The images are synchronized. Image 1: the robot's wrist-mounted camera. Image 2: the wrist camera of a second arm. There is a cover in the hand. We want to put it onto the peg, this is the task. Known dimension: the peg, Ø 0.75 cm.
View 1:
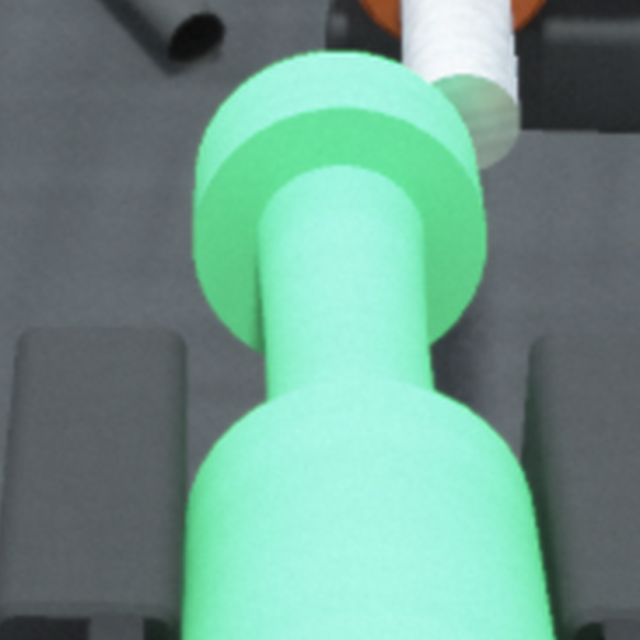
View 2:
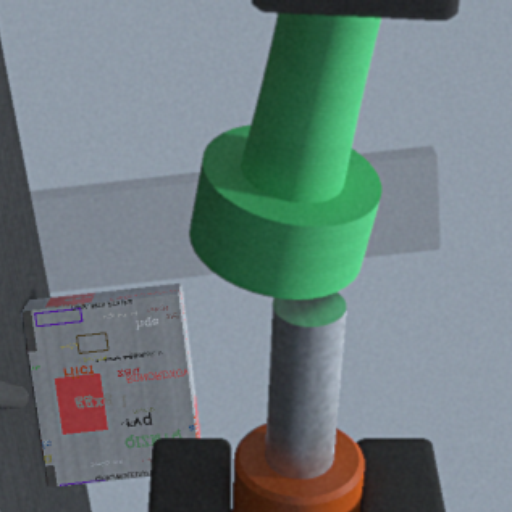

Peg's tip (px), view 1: [461, 123]
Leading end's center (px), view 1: [336, 182]
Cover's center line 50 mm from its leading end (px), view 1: [362, 588]
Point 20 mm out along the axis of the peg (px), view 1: [471, 302]
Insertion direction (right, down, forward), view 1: [0.04, -0.58, 0.81]
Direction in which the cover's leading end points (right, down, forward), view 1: [0.01, -0.46, 0.89]
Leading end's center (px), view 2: [275, 246]
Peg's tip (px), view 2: [309, 304]
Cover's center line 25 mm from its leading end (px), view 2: [325, 31]
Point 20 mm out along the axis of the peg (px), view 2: [321, 128]
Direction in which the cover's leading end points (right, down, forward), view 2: [-0.17, 0.74, 0.65]
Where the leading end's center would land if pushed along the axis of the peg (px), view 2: [274, 258]
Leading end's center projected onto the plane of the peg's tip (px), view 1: [336, 169]
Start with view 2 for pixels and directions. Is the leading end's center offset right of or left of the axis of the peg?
Left
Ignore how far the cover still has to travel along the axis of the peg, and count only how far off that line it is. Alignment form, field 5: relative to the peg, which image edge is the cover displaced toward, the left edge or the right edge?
Left edge
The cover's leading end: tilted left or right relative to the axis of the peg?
Left
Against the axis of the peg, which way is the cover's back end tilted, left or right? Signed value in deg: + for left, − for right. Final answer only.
-9
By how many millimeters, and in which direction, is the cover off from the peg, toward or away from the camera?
8.0 mm away from the camera
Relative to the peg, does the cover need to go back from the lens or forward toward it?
Forward toward the lens, 8.0 mm.
